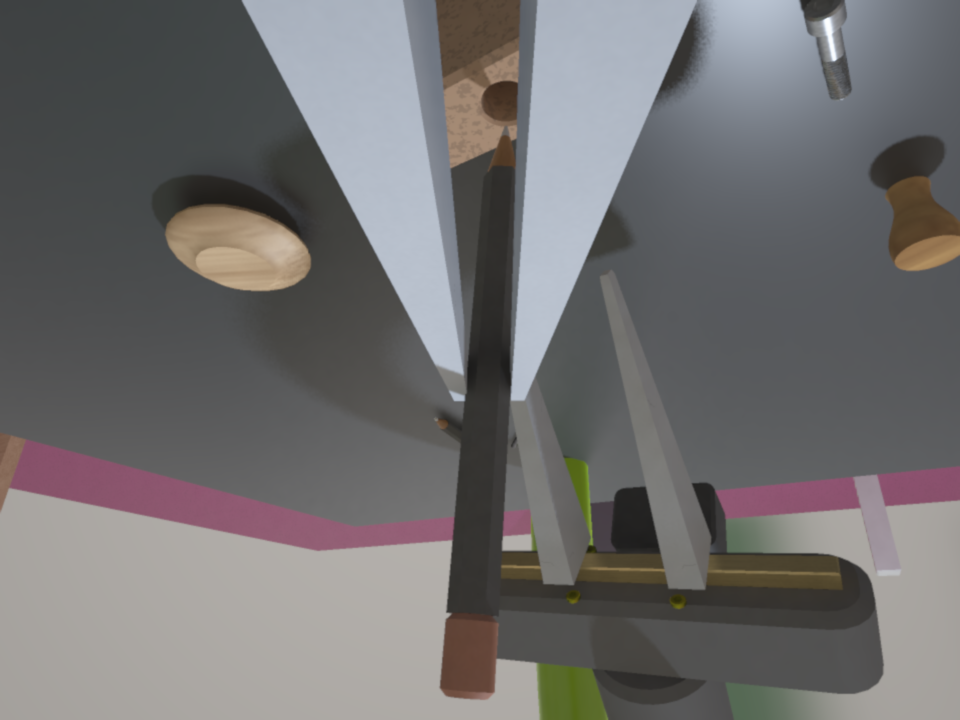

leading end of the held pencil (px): (506, 127)
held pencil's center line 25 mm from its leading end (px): (500, 213)
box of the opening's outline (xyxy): [480, 83, 531, 123]
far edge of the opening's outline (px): (506, 123)
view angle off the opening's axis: 42 deg
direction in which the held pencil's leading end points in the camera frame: [0.07, -0.90, 0.42]

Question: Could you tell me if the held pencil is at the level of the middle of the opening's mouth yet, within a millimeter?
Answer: no
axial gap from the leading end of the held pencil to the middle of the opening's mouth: 6.7 mm
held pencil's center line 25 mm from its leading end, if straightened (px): (505, 214)

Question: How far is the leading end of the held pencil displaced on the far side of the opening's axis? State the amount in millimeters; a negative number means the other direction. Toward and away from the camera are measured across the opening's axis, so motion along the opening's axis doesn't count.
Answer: 0.5

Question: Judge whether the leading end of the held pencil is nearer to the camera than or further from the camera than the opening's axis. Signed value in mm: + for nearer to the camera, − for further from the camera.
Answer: -0.5
